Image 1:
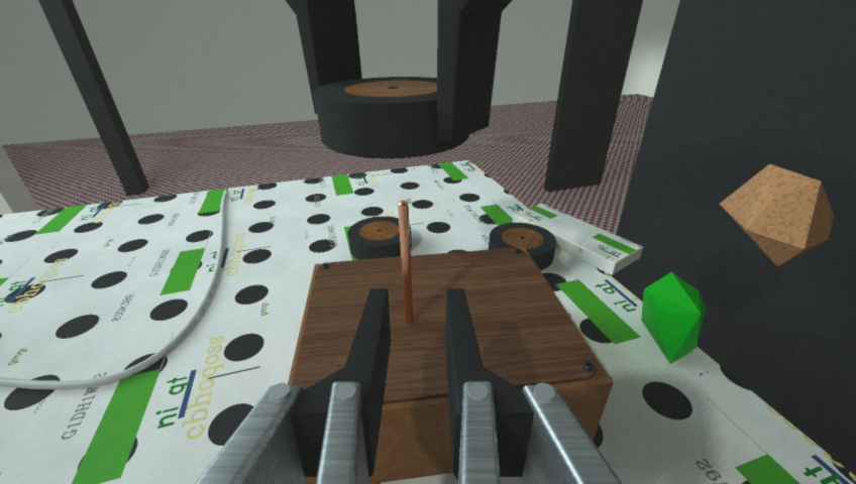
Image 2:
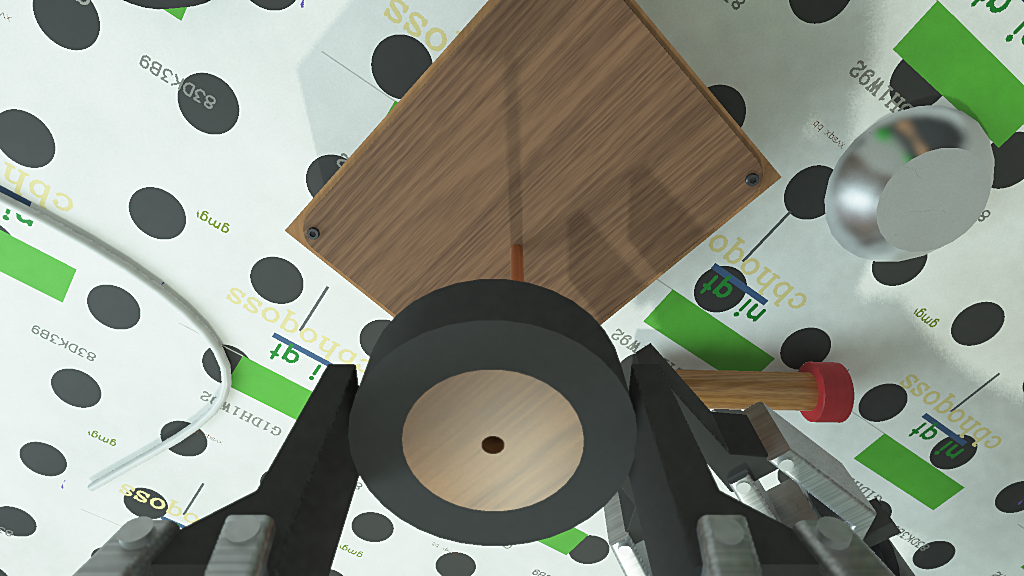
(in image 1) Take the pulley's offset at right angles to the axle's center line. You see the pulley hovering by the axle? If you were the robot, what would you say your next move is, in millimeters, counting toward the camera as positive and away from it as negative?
+7 mm

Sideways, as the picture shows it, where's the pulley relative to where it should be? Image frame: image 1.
Too far left

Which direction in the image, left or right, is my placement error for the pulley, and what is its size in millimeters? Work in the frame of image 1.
Left, 1 mm
